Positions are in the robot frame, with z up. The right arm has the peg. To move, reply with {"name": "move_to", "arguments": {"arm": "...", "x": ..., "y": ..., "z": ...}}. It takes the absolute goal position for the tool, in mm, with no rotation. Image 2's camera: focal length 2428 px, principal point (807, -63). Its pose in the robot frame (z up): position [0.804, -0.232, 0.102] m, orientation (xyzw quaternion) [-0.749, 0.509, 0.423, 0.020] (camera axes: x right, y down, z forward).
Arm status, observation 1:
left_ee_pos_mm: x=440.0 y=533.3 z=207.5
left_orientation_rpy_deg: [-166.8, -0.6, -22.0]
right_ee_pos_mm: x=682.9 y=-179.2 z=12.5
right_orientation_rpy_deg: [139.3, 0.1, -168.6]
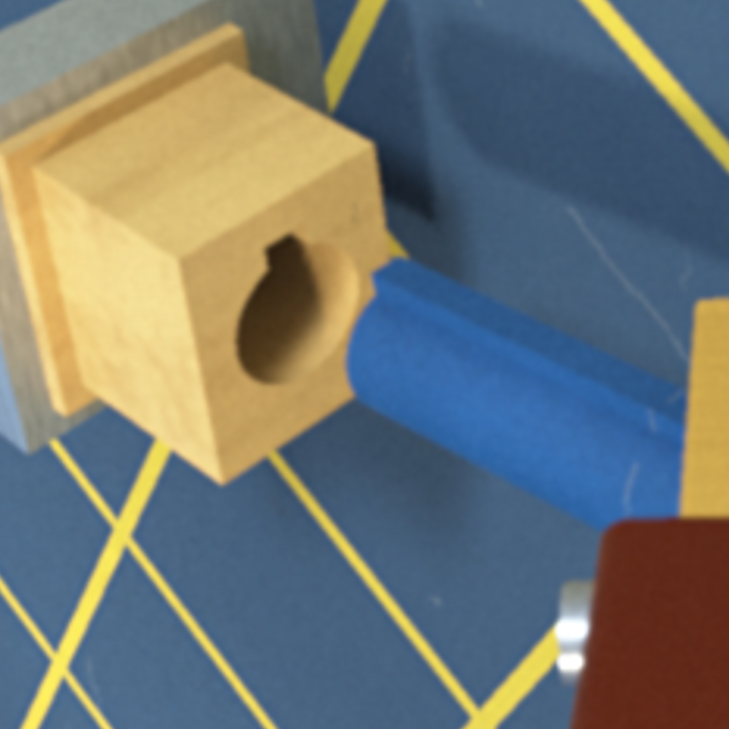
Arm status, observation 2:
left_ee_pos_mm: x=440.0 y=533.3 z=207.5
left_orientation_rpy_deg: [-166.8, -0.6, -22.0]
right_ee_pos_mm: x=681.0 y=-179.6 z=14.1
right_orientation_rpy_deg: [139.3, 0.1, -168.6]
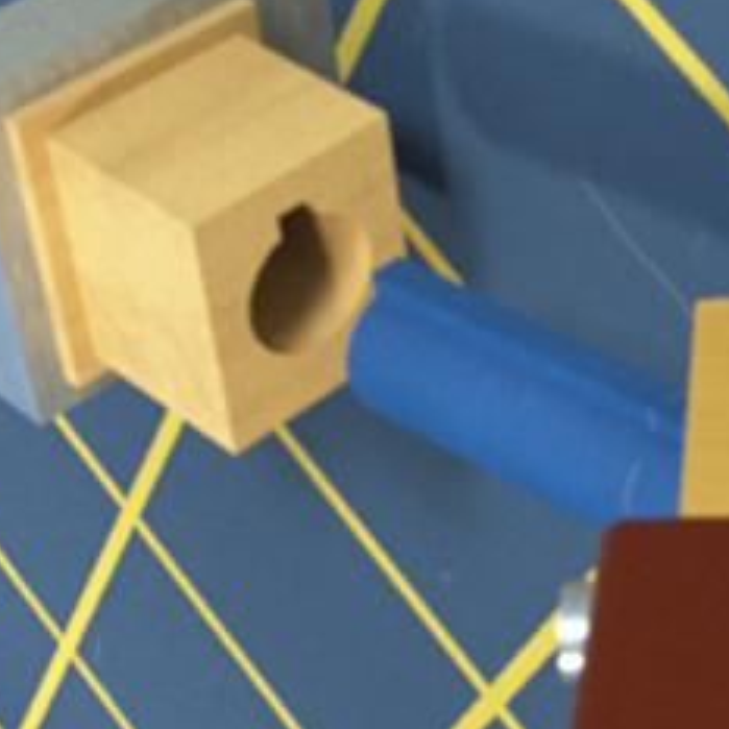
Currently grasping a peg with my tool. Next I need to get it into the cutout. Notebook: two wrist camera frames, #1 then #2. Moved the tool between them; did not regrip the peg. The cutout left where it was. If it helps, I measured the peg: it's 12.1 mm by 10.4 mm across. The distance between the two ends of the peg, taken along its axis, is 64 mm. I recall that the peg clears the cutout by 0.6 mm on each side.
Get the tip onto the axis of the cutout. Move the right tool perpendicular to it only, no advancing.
{"name": "move_to", "arguments": {"arm": "right", "x": 681.3, "y": -179.5, "z": 14.2}}
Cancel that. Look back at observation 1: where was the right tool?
x=682.9 y=-179.2 z=12.5
